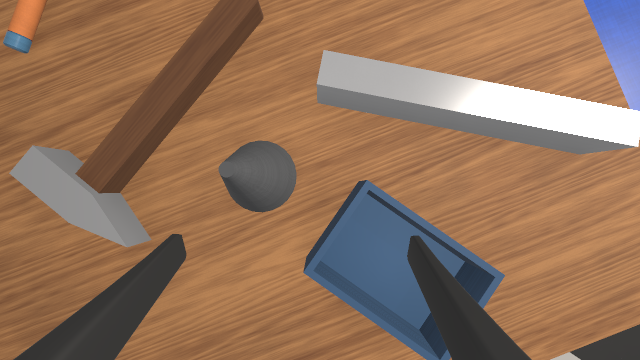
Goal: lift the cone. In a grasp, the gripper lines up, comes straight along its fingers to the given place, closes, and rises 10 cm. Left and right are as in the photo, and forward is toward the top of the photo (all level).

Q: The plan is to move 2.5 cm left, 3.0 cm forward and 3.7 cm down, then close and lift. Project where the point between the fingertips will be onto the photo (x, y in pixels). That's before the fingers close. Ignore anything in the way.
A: (258, 177)

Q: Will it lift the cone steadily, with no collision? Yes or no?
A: Yes

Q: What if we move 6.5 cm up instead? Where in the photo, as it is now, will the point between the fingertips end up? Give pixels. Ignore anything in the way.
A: (256, 339)

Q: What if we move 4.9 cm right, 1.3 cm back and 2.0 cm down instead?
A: (398, 263)
